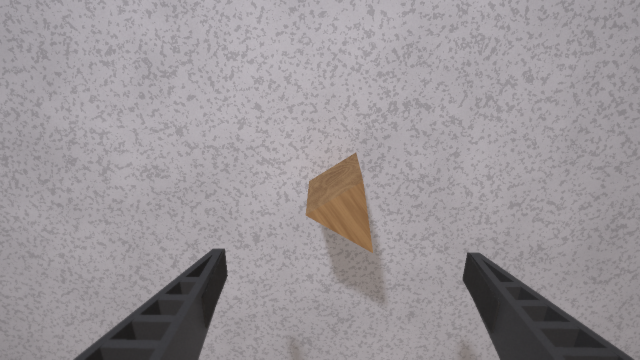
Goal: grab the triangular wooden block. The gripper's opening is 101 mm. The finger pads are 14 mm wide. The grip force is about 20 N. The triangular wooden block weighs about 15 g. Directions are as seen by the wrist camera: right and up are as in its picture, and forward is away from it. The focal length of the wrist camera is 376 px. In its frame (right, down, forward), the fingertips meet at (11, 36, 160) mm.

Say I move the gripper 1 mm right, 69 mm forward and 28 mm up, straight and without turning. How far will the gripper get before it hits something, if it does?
About 69 mm

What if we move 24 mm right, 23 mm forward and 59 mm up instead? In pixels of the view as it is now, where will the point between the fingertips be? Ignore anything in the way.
(391, 131)

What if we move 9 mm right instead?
(367, 263)
